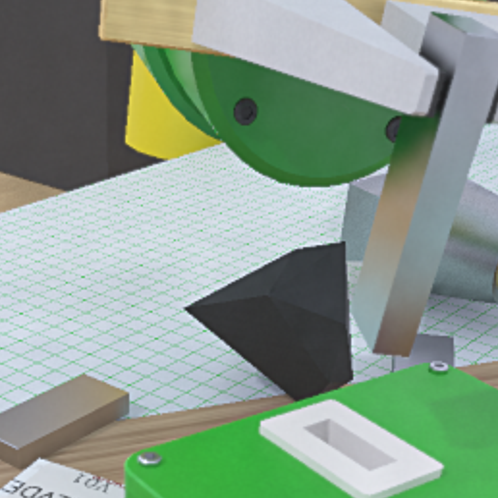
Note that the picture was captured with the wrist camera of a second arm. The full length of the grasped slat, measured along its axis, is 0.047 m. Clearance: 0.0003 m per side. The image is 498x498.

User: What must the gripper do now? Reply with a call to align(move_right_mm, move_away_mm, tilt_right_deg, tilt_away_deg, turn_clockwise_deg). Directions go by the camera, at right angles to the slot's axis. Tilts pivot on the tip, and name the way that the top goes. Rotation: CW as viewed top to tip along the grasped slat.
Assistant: align(-1.5, -1.6, -6, -2, -30)
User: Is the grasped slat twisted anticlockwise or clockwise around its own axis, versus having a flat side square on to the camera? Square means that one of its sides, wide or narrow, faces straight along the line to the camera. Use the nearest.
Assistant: anticlockwise
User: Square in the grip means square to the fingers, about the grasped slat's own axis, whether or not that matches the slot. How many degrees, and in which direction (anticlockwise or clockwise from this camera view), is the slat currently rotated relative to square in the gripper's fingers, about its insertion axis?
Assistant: 6°, clockwise
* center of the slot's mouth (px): (348, 443)
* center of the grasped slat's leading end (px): (377, 334)
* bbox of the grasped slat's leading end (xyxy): [349, 311, 408, 358]
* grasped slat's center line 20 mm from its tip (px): (412, 218)
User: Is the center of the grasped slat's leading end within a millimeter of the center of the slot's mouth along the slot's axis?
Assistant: no
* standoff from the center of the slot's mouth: 21.8 mm
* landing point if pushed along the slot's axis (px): (357, 441)
